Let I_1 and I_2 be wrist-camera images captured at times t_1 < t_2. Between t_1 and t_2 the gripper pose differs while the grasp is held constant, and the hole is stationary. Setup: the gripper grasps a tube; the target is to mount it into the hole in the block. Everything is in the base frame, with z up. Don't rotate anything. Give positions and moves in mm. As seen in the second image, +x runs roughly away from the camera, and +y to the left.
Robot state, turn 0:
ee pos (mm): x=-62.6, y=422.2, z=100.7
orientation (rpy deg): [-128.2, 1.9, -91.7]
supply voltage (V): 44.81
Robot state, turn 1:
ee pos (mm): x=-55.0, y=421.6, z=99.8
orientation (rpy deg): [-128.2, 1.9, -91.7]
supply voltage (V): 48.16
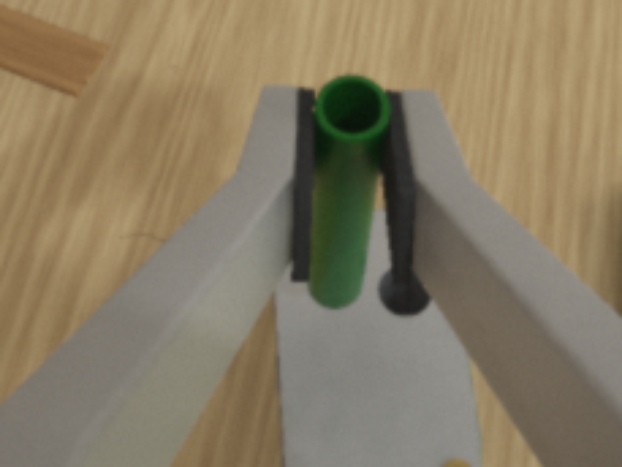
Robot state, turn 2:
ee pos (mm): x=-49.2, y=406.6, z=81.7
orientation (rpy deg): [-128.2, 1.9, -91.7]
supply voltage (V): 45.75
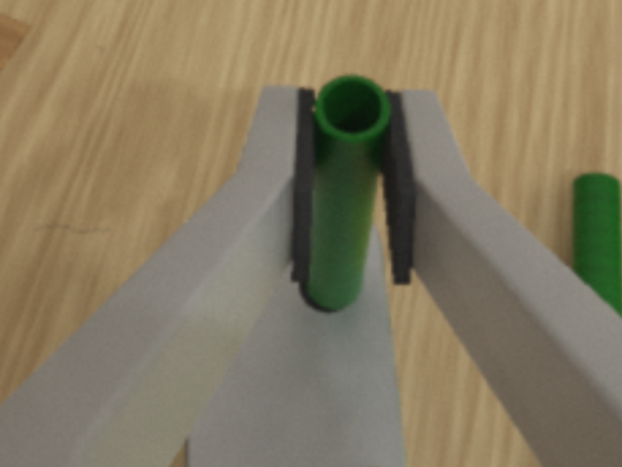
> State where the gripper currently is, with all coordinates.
x=-49.2, y=406.6, z=81.7
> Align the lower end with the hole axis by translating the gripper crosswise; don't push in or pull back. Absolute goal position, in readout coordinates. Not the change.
x=-49.6, y=407.8, z=81.7
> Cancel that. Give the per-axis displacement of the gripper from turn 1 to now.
x=5.8, y=-15.0, z=-18.1
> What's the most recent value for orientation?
[-128.2, 1.9, -91.7]
